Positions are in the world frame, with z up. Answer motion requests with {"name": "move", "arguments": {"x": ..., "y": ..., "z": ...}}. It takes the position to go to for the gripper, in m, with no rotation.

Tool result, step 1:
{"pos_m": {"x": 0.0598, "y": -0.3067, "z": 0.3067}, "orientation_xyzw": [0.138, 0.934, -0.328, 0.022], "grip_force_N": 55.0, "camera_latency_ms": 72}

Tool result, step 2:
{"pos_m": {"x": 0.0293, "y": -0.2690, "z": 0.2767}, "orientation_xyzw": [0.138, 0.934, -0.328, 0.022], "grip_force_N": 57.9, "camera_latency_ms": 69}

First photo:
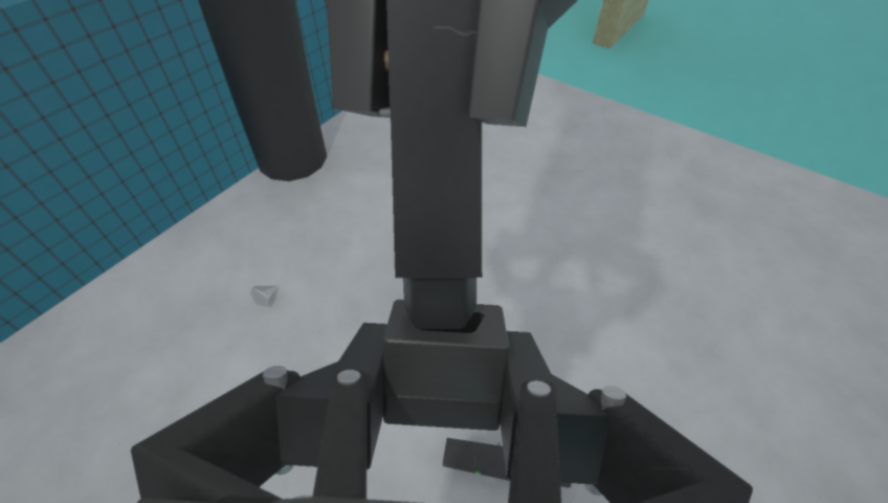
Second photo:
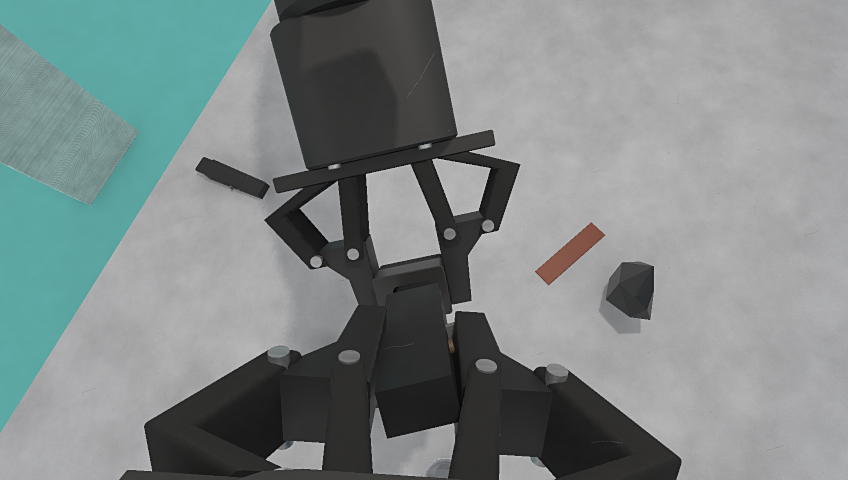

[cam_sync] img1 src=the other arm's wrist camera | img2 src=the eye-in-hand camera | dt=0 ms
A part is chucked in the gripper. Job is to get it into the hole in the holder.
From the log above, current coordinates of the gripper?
{"x": 0.0293, "y": -0.2690, "z": 0.2767}
